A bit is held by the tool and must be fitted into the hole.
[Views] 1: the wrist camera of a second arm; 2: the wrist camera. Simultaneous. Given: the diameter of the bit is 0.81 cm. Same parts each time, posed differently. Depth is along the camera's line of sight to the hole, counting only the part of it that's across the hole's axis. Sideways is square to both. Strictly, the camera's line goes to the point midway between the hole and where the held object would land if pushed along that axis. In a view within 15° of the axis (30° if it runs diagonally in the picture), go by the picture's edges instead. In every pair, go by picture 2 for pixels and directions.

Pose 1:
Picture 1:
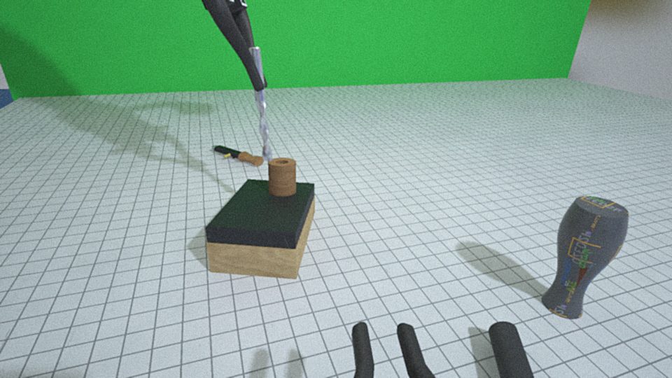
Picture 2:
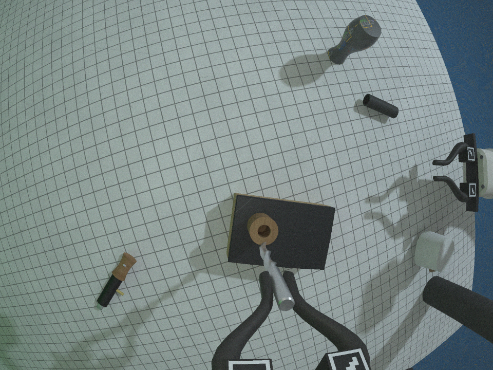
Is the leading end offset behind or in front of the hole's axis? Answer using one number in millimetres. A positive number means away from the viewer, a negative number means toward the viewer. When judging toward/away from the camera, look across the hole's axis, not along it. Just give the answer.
9.2
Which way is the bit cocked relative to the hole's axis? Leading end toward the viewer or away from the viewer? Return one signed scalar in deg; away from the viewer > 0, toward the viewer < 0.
-4
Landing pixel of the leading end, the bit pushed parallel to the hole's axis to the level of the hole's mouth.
(262, 245)

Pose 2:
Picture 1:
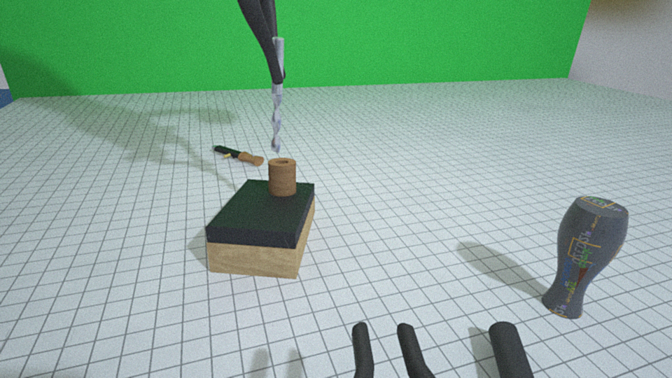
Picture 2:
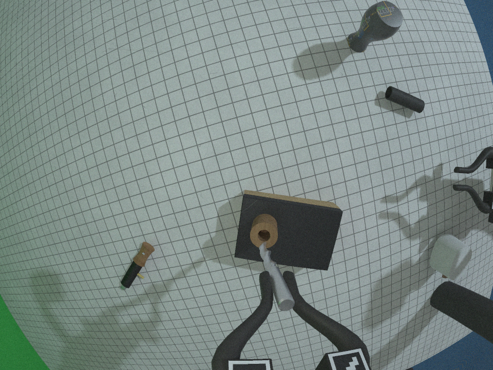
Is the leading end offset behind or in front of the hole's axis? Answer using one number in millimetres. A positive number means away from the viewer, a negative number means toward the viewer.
5.1
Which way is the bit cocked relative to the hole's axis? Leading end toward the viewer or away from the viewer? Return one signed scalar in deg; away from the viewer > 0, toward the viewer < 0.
4
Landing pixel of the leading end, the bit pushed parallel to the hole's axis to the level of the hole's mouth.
(263, 241)

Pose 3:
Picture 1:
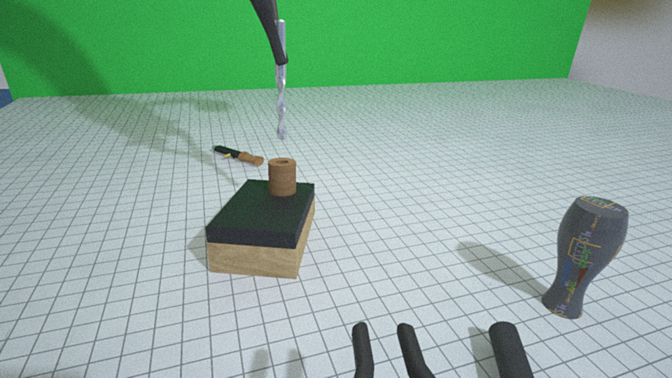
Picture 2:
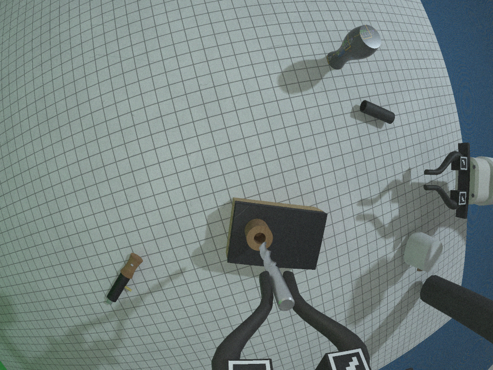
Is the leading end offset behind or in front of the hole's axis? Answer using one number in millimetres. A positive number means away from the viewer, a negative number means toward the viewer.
0.0
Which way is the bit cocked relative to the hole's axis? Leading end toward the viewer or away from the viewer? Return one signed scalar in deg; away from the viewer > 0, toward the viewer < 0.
0
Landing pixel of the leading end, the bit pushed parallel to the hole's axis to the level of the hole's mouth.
(259, 238)

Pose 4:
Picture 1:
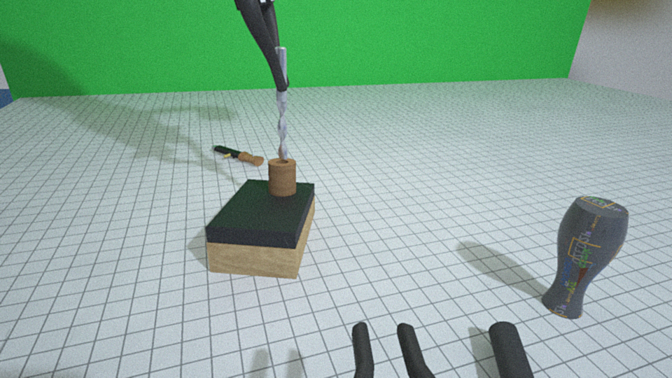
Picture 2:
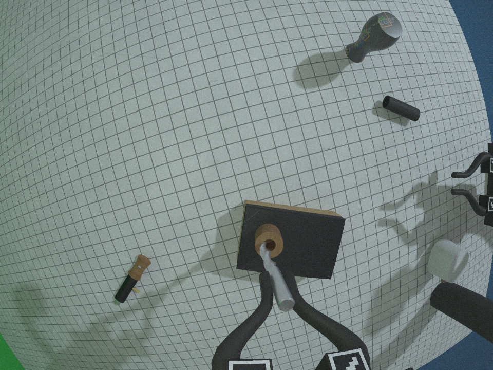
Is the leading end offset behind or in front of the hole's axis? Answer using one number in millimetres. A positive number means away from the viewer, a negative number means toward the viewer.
-0.9
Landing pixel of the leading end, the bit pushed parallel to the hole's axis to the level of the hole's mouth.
(262, 245)
